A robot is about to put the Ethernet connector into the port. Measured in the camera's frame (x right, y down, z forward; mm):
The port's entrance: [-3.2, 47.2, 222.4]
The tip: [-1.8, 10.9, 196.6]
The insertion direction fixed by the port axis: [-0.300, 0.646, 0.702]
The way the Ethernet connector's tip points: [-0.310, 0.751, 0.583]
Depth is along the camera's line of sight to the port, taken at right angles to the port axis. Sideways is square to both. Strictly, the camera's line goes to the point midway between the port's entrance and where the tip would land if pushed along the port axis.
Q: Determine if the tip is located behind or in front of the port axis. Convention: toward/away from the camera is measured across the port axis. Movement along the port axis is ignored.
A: Behind

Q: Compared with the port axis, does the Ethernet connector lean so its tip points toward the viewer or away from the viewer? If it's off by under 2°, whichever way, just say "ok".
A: Toward

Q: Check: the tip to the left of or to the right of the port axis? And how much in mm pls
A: Left, 14.4 mm
